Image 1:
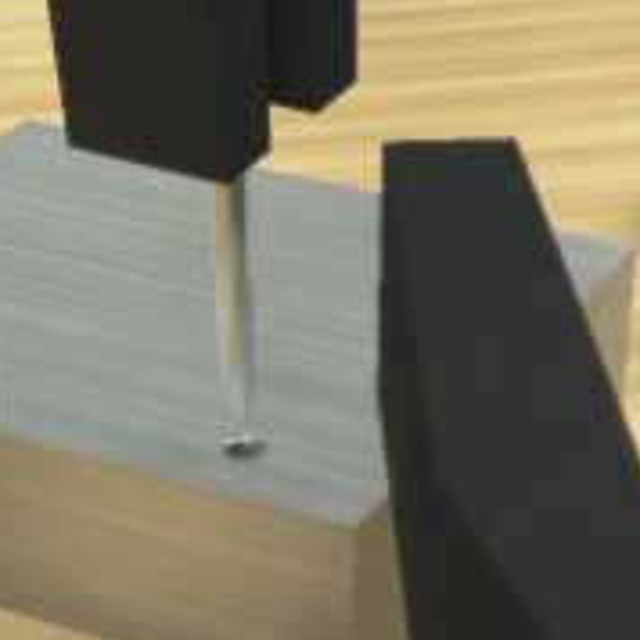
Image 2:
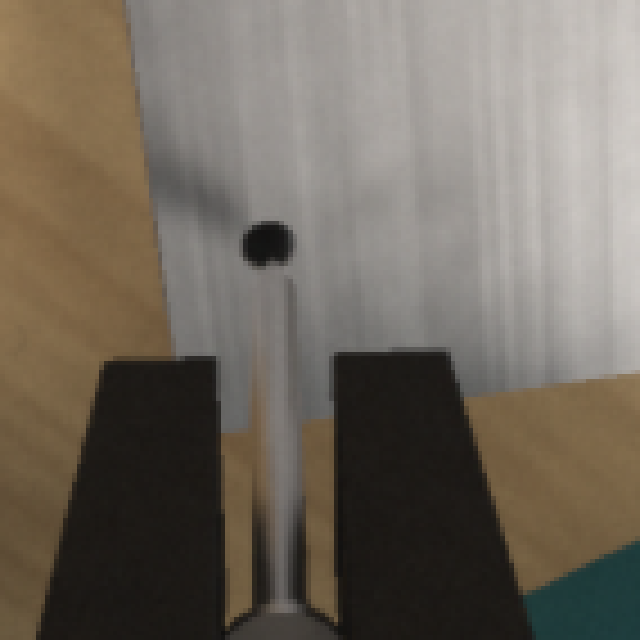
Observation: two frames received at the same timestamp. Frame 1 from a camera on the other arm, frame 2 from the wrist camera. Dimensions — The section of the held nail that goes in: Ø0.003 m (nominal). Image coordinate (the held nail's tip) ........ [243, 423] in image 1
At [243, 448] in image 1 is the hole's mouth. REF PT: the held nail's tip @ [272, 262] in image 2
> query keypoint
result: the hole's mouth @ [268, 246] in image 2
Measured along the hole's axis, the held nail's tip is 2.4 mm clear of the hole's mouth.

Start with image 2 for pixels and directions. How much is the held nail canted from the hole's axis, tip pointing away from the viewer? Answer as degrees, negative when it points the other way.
2
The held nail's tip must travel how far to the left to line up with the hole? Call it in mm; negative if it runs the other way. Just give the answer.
0.0
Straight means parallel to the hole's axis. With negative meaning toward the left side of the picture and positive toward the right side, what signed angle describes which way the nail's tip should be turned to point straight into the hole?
-6°
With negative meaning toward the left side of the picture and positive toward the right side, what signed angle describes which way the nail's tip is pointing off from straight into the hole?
+6°
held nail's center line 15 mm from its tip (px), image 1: [233, 265]
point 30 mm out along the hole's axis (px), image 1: [246, 110]
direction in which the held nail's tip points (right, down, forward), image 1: [0.09, 0.82, 0.56]
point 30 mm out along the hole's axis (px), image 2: [327, 477]
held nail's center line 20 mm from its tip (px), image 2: [276, 411]
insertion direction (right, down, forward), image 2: [-0.07, -0.57, 0.82]
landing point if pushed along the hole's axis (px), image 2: [268, 246]
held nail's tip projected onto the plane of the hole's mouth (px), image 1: [243, 449]
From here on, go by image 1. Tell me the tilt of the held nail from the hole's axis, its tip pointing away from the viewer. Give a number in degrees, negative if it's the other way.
5
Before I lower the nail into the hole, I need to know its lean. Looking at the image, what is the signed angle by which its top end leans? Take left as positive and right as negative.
3°
